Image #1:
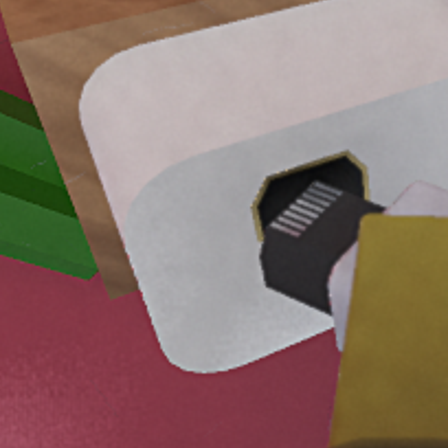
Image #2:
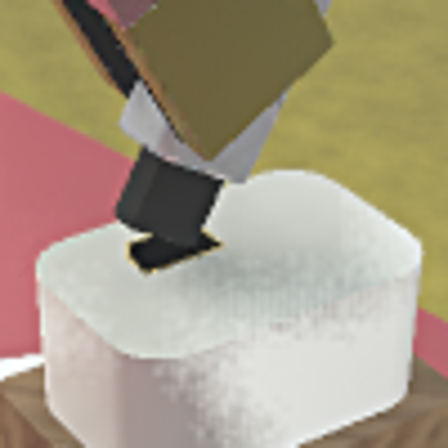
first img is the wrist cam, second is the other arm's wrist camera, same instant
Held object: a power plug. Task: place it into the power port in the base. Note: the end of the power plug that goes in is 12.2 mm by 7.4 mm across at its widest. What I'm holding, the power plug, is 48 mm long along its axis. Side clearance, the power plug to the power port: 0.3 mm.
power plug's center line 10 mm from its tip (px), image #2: (178, 163)
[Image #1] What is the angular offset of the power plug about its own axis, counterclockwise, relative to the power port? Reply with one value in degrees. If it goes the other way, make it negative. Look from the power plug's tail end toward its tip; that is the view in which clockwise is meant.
-1
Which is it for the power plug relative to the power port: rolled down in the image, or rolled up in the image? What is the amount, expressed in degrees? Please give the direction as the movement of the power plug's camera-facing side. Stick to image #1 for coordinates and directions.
up, 1 degree
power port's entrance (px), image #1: (311, 193)
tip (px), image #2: (148, 229)
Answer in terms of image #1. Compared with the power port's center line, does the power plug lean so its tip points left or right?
left
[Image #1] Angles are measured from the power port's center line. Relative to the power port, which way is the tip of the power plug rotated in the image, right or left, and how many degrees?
Left, 31 degrees
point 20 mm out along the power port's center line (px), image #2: (168, 118)
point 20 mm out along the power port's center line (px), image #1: (386, 312)
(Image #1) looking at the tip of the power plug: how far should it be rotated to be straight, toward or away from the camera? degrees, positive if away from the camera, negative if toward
+8°
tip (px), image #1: (294, 227)
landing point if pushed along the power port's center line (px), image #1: (281, 204)
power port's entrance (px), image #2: (170, 246)
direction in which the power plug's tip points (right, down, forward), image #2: [-0.41, 0.83, 0.38]
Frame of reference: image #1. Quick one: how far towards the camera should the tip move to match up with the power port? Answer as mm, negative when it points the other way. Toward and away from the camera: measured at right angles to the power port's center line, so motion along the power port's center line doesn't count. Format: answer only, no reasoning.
-0.9
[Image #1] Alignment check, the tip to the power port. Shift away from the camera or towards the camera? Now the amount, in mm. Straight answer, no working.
away, 0.9 mm
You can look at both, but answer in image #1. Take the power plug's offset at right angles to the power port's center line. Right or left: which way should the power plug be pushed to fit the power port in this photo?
It should be pushed to the right.
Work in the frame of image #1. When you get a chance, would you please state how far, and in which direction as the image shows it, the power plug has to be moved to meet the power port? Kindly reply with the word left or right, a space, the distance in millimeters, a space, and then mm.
right 3.5 mm
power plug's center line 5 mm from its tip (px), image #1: (331, 242)
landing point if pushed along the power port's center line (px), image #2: (149, 254)
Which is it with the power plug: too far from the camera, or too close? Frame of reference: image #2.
Too close to the camera, 2.0 mm.
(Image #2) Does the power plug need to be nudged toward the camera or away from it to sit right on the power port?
Away from it
